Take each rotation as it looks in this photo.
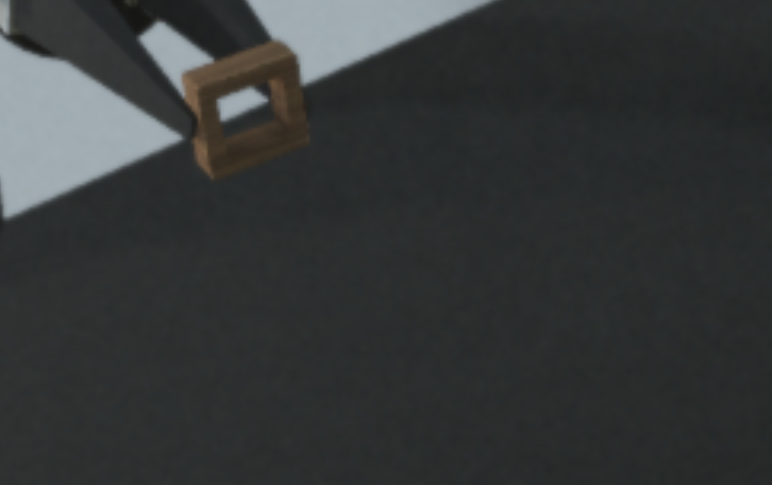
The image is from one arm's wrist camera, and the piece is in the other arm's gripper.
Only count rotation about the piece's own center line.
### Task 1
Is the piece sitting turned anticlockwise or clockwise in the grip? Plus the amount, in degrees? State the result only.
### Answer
15° anticlockwise
